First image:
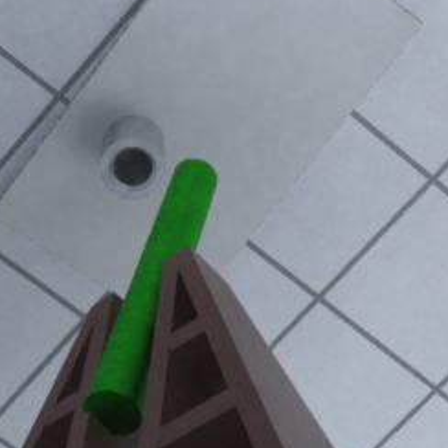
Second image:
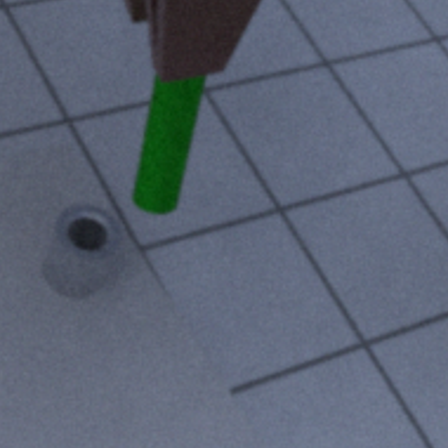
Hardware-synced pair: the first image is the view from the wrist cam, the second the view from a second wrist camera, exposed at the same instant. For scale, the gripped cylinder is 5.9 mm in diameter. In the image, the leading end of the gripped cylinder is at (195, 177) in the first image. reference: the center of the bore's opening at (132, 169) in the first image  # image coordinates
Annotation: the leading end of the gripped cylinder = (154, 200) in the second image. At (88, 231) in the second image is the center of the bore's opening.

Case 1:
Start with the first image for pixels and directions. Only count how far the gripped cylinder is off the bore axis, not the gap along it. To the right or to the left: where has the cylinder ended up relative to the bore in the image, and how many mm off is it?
To the right, 8.9 mm

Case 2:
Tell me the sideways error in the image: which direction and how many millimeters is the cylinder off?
Right, 8.9 mm

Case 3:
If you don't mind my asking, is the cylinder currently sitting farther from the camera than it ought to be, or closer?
closer

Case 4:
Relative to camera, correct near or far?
Far

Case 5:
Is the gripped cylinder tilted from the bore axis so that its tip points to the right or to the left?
Right

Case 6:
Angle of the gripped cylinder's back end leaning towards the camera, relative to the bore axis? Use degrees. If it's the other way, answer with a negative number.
-11

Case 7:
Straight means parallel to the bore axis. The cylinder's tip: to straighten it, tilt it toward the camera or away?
Away, by 11°.
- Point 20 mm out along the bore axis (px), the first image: (129, 223)
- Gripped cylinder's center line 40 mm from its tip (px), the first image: (118, 395)
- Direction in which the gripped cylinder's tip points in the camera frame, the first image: [0.19, -0.45, 0.87]
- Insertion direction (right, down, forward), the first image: [-0.03, -0.28, 0.96]
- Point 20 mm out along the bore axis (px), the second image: (120, 145)
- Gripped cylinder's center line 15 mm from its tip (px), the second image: (176, 97)
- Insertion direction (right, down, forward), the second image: [-0.21, 0.50, 0.84]
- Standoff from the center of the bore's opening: 23.3 mm
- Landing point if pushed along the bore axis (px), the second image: (112, 297)
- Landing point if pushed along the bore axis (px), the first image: (190, 120)

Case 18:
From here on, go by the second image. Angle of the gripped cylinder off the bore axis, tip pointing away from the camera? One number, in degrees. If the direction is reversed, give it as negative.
-14

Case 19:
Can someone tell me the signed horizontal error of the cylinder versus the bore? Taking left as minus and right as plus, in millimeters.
+6.9 mm

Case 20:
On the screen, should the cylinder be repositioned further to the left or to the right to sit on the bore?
It should be repositioned further to the left.
